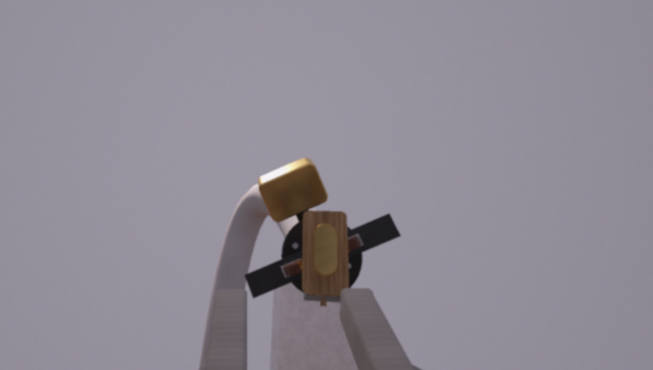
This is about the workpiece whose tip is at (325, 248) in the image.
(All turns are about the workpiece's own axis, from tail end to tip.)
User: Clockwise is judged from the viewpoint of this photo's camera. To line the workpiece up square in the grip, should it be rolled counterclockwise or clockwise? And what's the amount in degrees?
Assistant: counterclockwise, 24.4°
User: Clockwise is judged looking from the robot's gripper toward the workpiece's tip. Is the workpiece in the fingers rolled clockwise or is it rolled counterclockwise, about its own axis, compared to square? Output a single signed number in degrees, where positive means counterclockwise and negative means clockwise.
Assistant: 24.4
